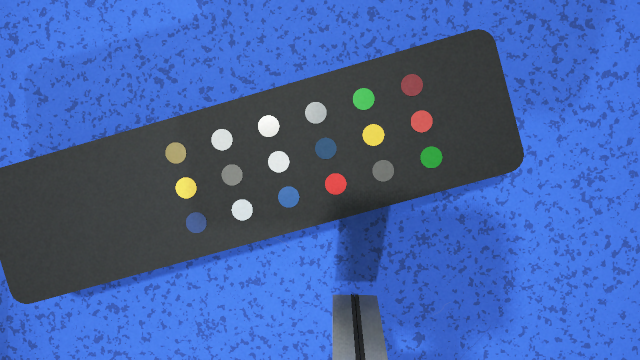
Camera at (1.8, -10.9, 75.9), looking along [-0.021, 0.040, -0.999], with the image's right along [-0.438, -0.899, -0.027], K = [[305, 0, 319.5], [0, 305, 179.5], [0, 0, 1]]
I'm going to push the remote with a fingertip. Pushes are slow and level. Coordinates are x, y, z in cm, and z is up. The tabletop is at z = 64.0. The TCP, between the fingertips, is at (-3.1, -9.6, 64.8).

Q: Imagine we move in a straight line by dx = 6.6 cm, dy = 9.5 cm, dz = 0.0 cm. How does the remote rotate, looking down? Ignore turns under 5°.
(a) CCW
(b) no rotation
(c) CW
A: c

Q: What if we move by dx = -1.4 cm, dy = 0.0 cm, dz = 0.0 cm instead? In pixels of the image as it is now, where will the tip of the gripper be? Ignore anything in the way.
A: (369, 339)

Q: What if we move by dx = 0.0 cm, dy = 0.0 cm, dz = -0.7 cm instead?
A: (352, 297)

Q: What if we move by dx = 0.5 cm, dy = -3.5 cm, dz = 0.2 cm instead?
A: (436, 253)

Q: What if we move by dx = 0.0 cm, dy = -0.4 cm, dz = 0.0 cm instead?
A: (362, 300)
